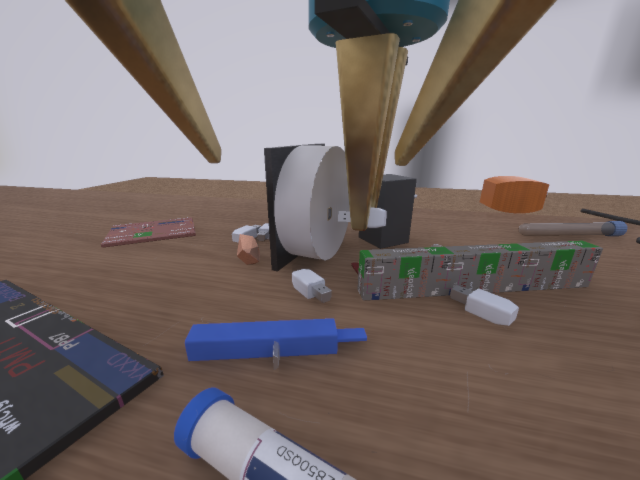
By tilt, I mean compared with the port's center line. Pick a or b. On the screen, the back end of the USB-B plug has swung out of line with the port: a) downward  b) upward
b
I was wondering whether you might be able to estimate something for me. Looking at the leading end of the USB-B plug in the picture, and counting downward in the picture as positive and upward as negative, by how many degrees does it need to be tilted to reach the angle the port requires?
-4°
